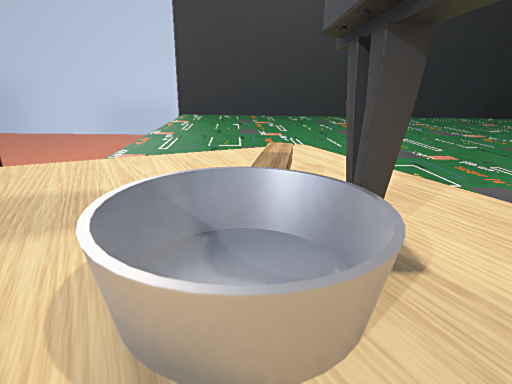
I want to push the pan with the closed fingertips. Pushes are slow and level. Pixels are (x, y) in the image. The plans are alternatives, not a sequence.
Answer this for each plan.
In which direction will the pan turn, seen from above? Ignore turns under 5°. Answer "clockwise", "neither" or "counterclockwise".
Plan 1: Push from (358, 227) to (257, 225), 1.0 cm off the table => counterclockwise
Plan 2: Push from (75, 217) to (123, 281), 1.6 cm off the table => counterclockwise
